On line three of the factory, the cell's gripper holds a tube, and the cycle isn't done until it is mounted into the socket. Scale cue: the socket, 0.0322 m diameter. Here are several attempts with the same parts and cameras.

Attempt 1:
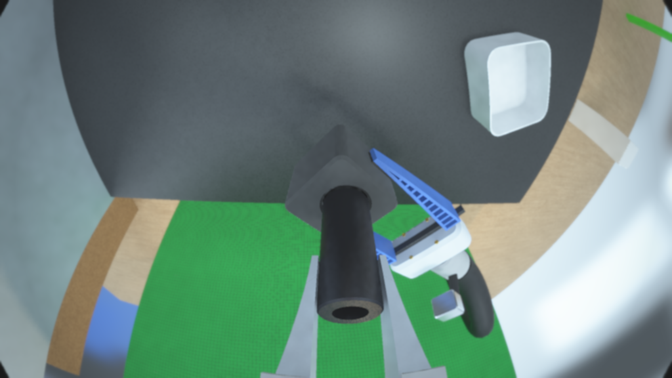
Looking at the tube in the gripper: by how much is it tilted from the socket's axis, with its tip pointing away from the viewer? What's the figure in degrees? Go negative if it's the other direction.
0
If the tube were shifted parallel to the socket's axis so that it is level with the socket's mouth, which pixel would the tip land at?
(345, 205)

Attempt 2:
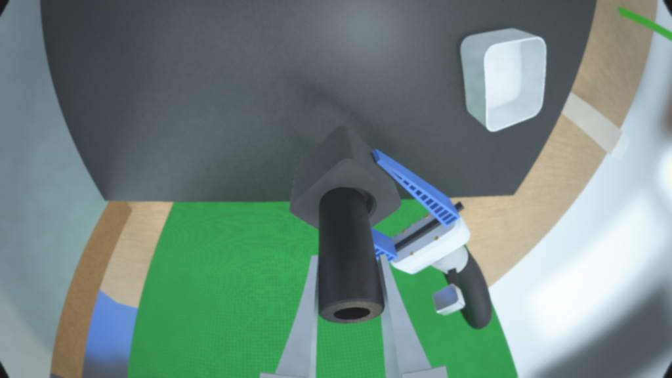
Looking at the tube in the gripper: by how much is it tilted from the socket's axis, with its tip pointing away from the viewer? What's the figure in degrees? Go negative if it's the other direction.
0
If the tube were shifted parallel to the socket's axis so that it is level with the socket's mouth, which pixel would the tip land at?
(342, 205)

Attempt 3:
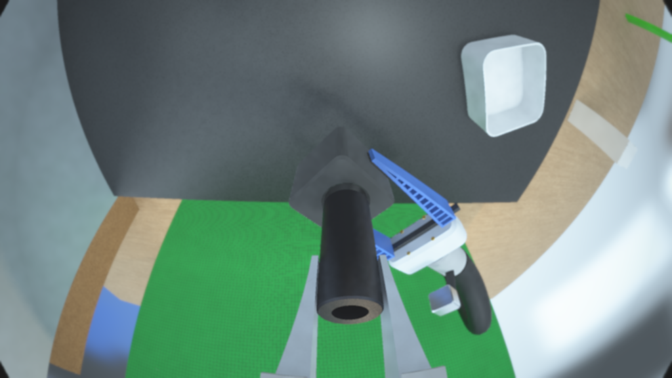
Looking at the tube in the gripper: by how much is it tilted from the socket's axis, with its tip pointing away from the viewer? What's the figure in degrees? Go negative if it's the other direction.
1
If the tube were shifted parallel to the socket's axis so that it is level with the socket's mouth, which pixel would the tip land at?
(345, 197)

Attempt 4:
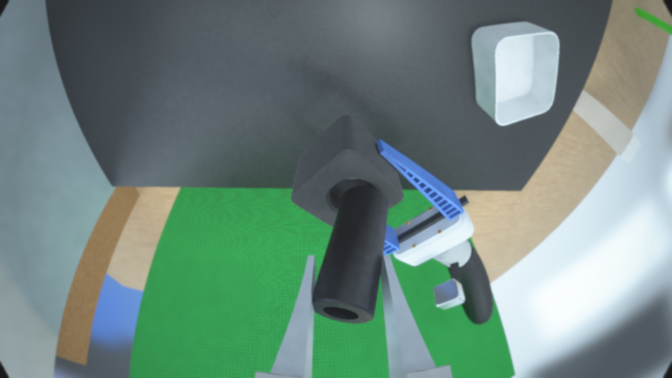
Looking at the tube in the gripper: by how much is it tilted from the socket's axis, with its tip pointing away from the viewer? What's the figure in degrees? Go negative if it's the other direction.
2
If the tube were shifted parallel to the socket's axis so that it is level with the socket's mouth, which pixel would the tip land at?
(364, 198)

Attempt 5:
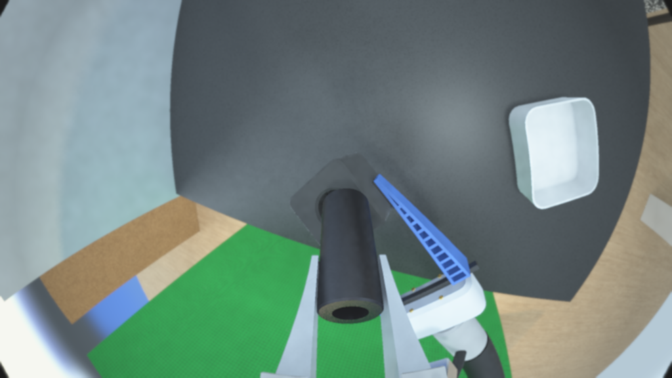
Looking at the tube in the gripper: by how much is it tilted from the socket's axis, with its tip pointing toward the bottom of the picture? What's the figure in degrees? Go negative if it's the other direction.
-22
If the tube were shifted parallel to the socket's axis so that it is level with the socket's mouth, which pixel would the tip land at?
(350, 202)

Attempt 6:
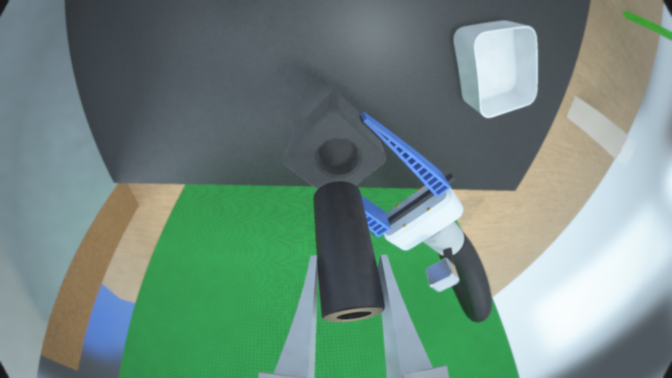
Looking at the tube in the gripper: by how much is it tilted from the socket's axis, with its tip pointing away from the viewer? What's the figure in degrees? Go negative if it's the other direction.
-10
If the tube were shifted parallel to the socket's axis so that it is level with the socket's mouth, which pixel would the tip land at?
(337, 170)

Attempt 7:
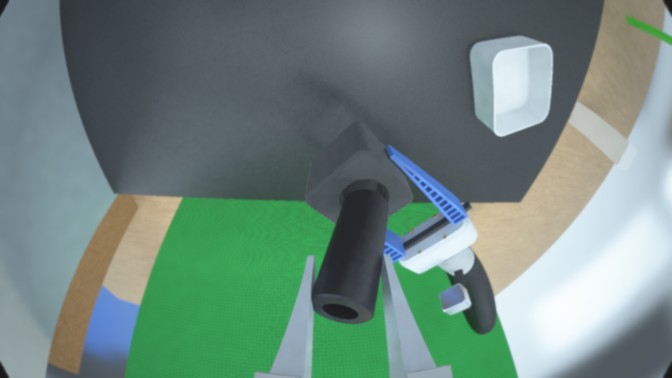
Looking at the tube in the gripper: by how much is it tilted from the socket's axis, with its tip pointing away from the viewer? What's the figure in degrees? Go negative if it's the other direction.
3
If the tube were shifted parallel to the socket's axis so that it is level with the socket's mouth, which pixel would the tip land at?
(364, 199)

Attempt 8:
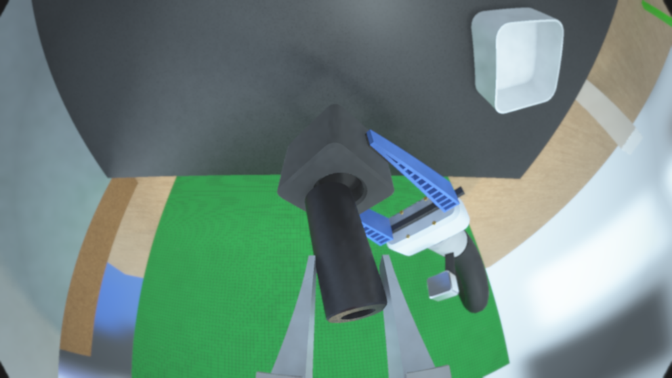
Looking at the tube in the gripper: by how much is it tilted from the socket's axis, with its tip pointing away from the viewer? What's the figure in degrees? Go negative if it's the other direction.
0
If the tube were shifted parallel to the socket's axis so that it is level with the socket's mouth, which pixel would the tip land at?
(328, 195)
